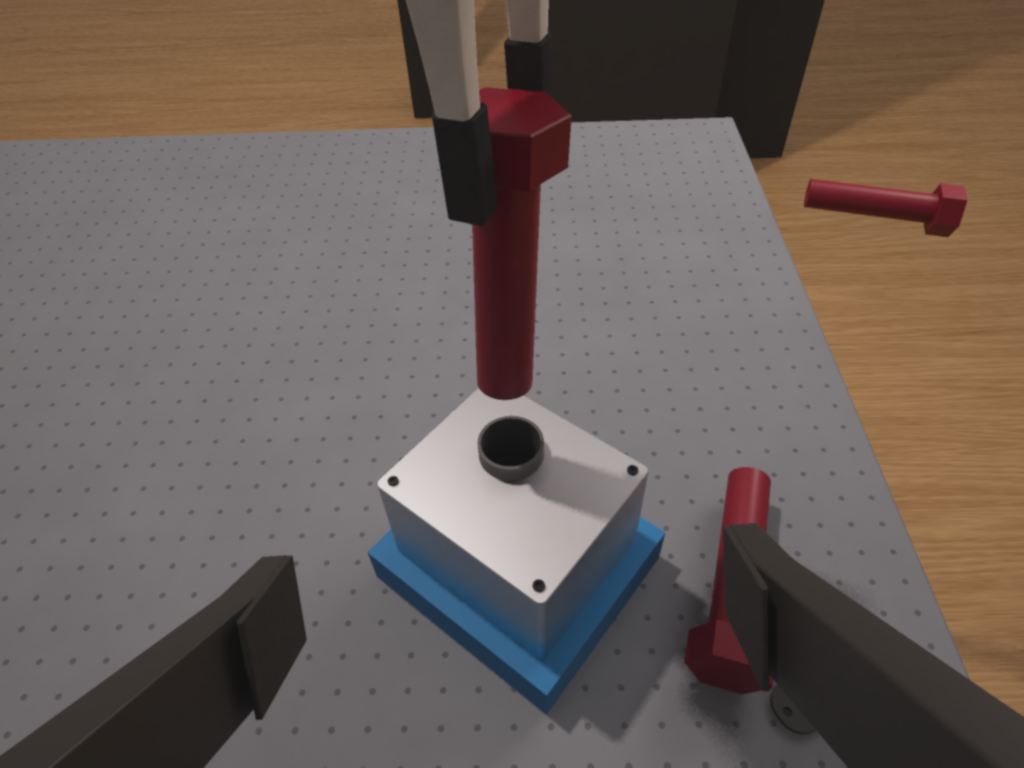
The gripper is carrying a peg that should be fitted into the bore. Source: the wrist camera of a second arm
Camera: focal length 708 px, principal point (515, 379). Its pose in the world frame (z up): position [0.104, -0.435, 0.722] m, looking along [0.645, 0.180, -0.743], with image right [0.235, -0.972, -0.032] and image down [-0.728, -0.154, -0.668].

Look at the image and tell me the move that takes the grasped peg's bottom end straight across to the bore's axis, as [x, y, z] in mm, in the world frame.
[-0.1, -0.9, 0.0]

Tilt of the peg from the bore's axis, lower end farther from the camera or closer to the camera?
closer

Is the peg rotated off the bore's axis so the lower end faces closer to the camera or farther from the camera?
closer

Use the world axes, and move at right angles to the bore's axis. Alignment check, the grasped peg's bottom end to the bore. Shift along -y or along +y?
-y

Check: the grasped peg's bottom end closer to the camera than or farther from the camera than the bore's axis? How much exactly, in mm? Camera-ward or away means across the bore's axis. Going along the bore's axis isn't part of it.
0 mm

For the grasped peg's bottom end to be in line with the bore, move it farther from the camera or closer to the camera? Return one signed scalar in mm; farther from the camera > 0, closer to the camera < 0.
0

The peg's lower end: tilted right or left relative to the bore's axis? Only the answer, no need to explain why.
left

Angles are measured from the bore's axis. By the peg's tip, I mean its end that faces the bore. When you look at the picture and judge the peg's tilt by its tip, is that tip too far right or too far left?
The tip is too far left.

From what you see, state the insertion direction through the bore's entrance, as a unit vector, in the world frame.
[0.00, 0.00, -1.00]

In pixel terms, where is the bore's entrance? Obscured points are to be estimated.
(510, 441)

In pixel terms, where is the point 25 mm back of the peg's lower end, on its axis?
(505, 327)

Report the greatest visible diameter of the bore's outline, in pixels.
60

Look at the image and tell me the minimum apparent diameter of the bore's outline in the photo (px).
48

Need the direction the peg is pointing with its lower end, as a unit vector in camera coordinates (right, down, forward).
[-0.01, 0.74, 0.67]

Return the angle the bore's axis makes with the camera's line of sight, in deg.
37

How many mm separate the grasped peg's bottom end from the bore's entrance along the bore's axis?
37 mm
